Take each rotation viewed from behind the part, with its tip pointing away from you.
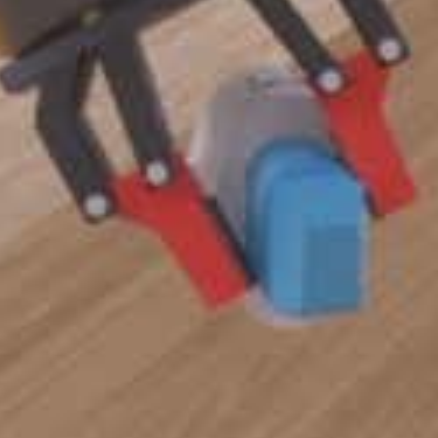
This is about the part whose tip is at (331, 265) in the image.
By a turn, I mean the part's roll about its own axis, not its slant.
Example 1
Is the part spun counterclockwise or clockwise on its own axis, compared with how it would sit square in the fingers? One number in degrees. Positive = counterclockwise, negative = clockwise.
29
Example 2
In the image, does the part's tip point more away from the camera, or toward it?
toward
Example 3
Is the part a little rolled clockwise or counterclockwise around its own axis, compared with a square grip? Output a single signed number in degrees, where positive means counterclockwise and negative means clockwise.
29
